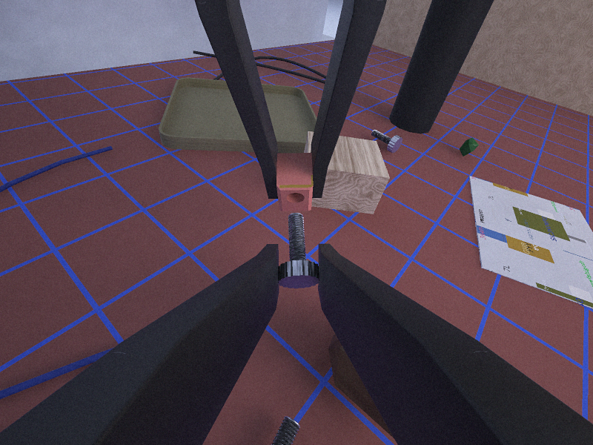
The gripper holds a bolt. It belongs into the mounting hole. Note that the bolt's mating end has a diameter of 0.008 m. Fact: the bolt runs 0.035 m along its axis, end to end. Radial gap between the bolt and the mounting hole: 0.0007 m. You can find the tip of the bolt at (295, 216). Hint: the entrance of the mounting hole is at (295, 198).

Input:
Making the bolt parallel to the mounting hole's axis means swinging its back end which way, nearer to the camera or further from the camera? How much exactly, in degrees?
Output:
1° further
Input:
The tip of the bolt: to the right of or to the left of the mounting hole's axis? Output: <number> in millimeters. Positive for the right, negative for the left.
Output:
-0.1
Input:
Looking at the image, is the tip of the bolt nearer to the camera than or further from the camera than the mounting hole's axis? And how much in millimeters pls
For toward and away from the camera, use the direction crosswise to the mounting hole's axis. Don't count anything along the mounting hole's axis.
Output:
1.3 mm further
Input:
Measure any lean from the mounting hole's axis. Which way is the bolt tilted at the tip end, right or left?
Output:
Left
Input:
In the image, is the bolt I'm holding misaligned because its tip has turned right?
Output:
No
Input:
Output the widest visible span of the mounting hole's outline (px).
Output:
18
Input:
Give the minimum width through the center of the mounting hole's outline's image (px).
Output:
10
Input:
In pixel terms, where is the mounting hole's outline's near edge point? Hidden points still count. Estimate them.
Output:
(295, 192)
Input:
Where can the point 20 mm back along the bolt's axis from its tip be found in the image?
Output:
(297, 252)
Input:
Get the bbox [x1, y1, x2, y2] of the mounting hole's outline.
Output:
[286, 192, 304, 202]
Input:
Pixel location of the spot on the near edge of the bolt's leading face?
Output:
(295, 212)
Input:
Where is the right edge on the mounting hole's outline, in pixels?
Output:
(304, 197)
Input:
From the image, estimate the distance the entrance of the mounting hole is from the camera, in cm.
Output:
14.6 cm
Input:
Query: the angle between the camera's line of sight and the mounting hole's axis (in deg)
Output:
56
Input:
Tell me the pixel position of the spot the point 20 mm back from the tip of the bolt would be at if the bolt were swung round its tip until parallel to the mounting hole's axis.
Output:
(296, 252)
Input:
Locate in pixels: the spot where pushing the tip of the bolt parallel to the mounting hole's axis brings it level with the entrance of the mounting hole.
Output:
(295, 199)
